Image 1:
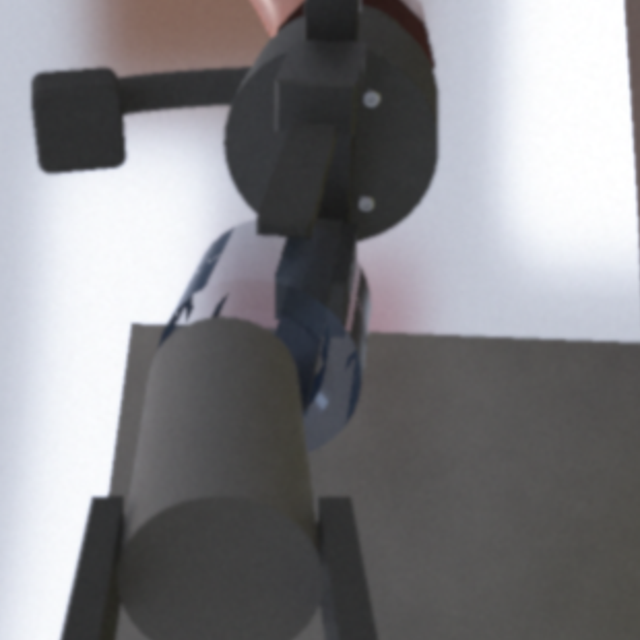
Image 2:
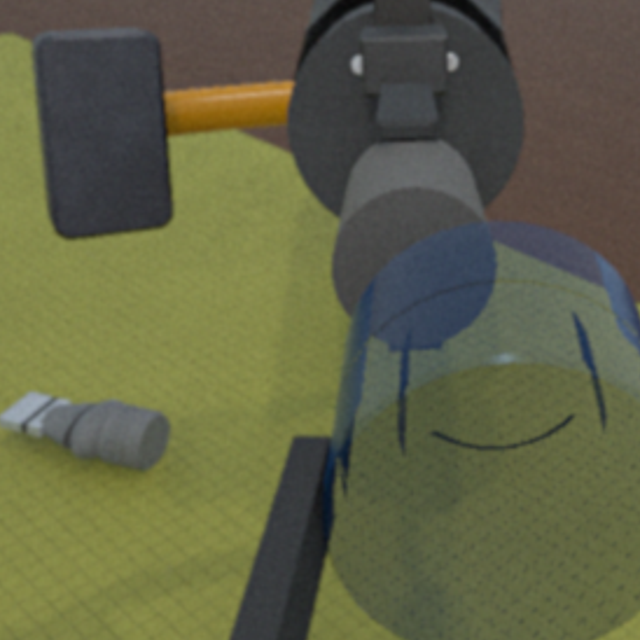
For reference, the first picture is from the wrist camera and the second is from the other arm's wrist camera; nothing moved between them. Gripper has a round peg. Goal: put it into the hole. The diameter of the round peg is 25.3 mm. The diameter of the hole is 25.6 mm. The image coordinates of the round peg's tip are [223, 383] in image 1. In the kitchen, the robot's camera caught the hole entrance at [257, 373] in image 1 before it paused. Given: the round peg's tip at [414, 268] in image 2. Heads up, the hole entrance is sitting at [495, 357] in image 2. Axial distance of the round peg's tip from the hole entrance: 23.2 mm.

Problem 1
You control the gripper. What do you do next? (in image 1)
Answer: Tilt the round peg's back end 10° left and 5° away from the camera, pivoting on its leading end. Move the round peg 5 mm right and 10 mm away from the camera. Then slide it straight in.
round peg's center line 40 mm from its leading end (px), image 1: [220, 533]
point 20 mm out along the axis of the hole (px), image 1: [238, 430]
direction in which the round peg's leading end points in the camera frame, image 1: [0.02, -0.36, 0.93]
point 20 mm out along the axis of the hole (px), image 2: [489, 287]
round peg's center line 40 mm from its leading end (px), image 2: [411, 208]
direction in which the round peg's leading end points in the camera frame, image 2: [0.10, 0.17, -0.98]
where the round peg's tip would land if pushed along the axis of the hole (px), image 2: [411, 347]
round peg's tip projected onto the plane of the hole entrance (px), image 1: [246, 321]
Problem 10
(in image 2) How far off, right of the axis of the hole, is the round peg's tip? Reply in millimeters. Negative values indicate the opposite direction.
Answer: -11
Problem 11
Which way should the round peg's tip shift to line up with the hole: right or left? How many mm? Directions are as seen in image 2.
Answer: right, 11 mm
